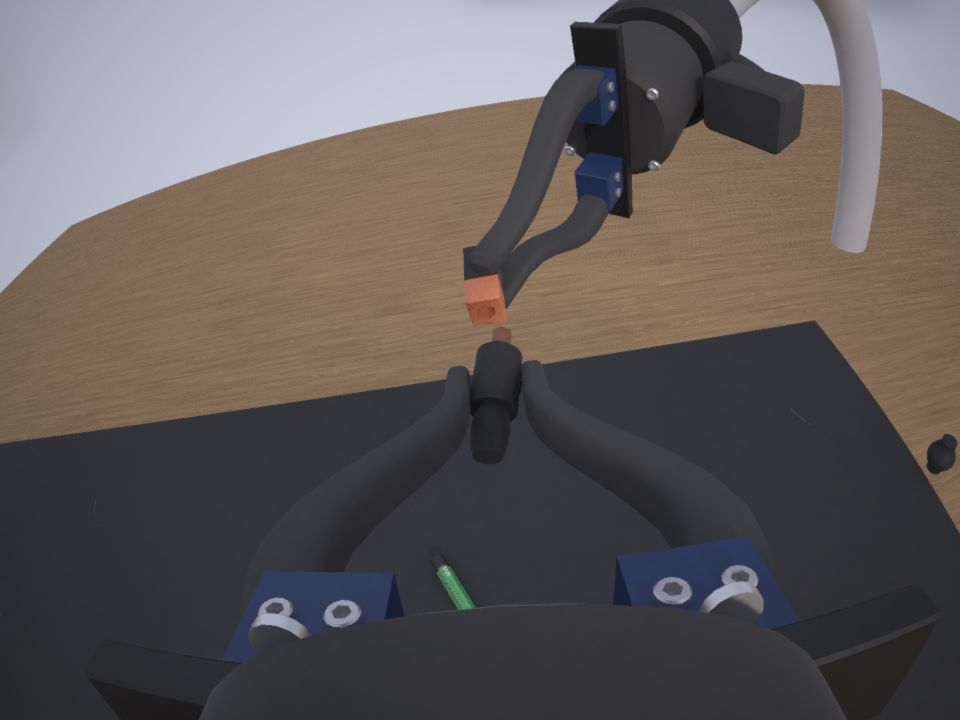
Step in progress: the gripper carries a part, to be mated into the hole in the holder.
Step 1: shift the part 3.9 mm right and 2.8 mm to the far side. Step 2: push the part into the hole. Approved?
Not yet. That move goes the wrong way. Tilt the part's rear end 9 deg right, pivoting on its tip. Turn it 8 deg counterclockwise, as seen from its rear end. Move the part 3.9 mm left and 2.8 mm to the far side. Then push it straight in.
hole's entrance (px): [486, 312]
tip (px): [502, 332]
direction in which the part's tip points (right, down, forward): [0.12, -0.80, 0.59]
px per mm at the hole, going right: 3.5
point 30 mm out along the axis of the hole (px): [492, 400]
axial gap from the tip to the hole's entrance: 10.3 mm
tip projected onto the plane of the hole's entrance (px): [499, 304]
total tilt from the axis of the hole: 10 deg
